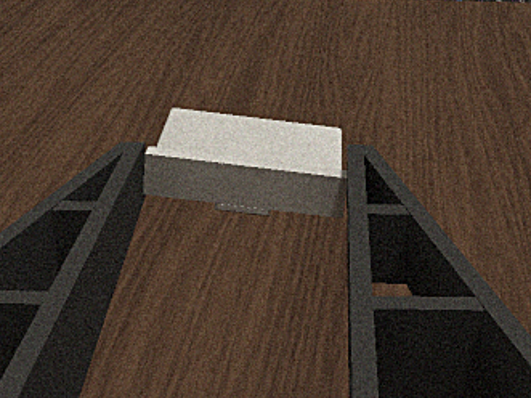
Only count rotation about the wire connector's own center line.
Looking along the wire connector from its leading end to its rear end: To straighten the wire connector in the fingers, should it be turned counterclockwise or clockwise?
clockwise
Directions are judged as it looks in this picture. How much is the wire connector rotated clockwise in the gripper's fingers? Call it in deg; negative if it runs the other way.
7
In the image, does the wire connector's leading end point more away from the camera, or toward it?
away
